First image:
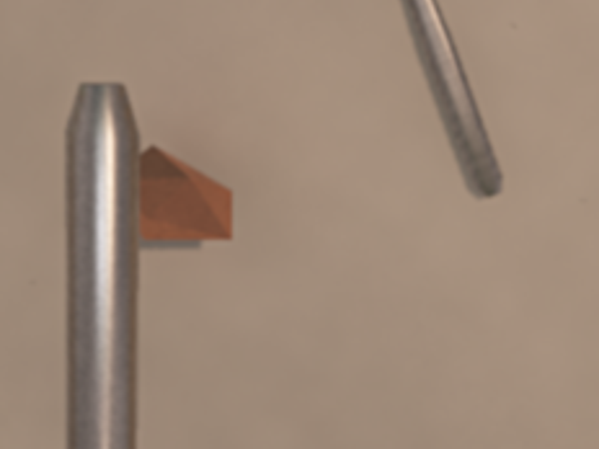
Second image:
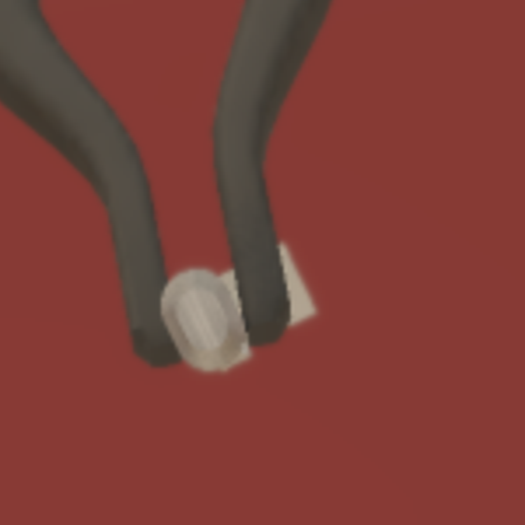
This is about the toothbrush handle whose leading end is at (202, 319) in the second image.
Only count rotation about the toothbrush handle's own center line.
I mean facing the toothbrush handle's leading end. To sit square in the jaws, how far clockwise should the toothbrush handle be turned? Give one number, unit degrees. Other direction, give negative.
+16
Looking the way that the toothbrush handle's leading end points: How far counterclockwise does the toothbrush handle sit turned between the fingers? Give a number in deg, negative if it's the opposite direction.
-16
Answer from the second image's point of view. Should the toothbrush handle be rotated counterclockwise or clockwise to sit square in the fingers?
clockwise
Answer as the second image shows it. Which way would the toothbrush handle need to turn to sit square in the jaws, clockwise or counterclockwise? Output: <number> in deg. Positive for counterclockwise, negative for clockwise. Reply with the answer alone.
-16
